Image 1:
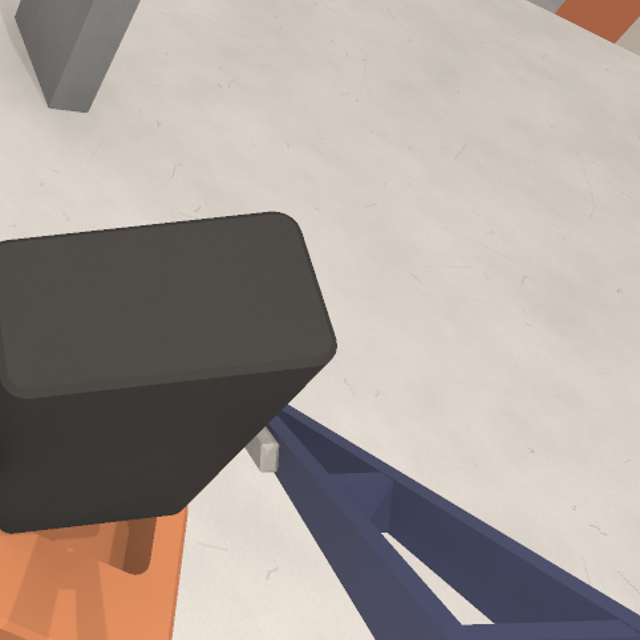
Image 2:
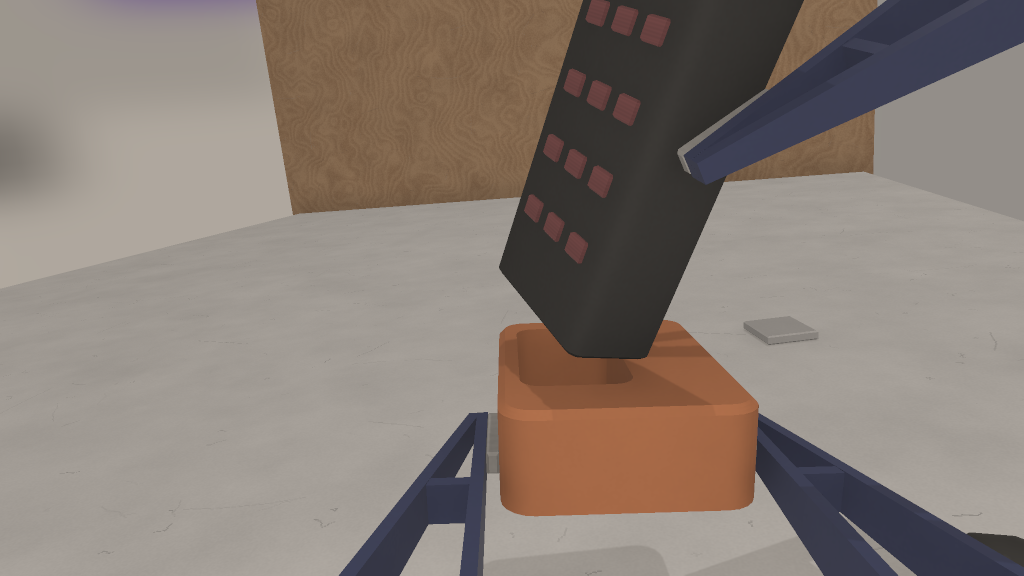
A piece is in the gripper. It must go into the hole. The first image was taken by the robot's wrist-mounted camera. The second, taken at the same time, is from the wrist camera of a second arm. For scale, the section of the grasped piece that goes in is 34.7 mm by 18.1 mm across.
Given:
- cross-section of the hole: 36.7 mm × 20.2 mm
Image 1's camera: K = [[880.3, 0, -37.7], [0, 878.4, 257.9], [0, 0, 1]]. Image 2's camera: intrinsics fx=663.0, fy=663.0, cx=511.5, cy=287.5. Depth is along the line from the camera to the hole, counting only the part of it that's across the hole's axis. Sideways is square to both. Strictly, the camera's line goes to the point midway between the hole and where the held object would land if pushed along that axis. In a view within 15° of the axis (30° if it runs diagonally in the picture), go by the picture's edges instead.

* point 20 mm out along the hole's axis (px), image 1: (107, 447)
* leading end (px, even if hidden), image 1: (83, 475)
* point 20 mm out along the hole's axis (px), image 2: (567, 253)

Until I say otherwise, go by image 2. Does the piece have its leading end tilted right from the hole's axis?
no

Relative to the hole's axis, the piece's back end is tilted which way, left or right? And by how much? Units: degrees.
right, 19°
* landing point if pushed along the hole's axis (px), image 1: (67, 495)
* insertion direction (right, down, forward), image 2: [0.03, 0.98, 0.21]

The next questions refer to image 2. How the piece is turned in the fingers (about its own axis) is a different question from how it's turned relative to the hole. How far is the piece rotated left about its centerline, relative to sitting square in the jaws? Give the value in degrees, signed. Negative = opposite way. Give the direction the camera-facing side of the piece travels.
-5
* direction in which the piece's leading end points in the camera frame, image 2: [-0.29, 0.87, 0.39]

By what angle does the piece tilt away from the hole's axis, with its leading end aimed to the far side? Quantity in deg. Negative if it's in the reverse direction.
11
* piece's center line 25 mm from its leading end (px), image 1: (98, 439)
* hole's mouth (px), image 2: (568, 352)
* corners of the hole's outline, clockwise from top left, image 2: (516, 329), (605, 327), (636, 383), (520, 386)
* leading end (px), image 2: (567, 311)

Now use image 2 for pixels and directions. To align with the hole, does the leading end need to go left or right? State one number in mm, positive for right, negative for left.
0.2

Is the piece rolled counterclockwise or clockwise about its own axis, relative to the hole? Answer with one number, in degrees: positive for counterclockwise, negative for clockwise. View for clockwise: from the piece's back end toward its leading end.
25
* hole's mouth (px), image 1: (67, 495)
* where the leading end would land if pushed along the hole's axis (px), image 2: (567, 352)
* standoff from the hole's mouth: 8.6 mm
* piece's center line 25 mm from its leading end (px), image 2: (611, 192)
